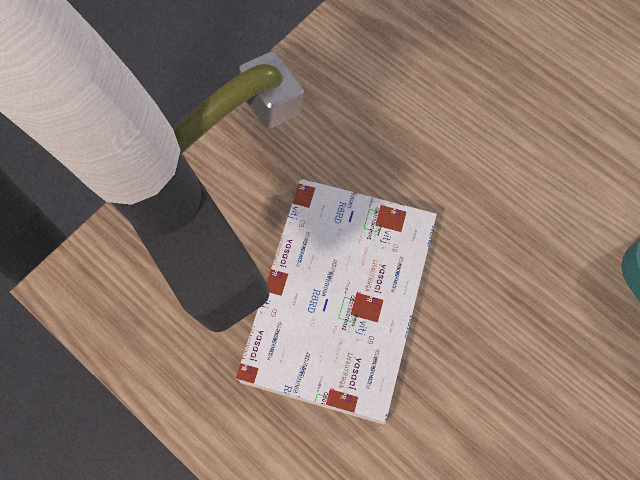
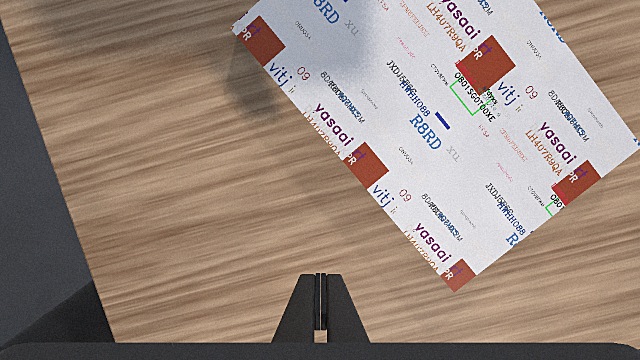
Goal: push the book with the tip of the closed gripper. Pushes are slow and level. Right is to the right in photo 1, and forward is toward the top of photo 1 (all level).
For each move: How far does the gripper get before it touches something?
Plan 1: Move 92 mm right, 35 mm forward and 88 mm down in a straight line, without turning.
About 102 mm
